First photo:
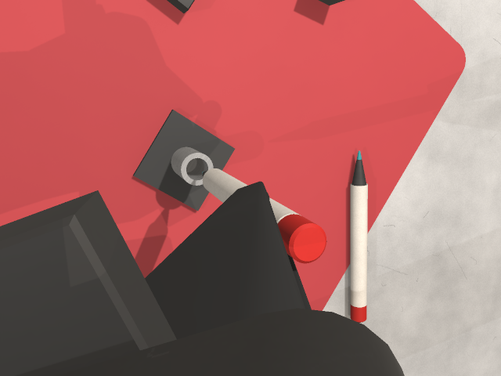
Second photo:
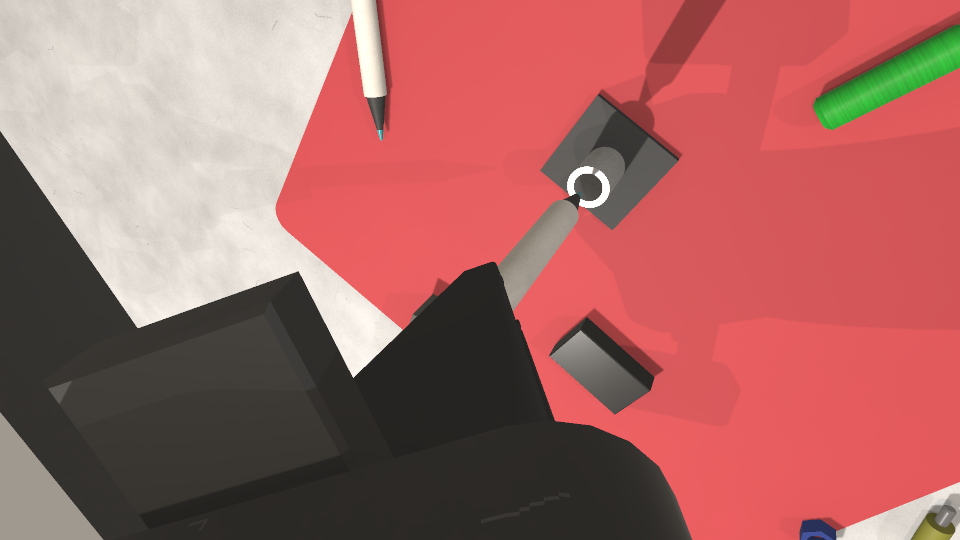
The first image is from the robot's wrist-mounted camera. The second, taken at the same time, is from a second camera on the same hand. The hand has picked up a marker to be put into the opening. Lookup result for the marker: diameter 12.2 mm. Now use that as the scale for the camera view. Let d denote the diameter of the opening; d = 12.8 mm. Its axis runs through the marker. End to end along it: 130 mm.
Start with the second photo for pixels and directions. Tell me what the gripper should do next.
Shift the marker 1.0 mm right and 0.5 mm toward the bottom of the picture. Then push it straight in.
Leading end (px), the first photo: (202, 172)
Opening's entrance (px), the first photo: (197, 169)
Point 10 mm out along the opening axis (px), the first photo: (201, 172)
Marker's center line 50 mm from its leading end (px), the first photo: (229, 190)
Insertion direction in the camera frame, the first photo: [-0.34, -0.19, 0.92]
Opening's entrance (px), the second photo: (588, 187)
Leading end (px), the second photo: (580, 192)
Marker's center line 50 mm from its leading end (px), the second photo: (541, 241)
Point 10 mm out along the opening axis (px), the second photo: (581, 195)
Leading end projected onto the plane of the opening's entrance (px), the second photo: (586, 185)
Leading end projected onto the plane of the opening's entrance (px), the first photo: (199, 170)

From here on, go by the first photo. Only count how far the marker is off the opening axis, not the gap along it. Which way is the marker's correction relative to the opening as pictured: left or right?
Left
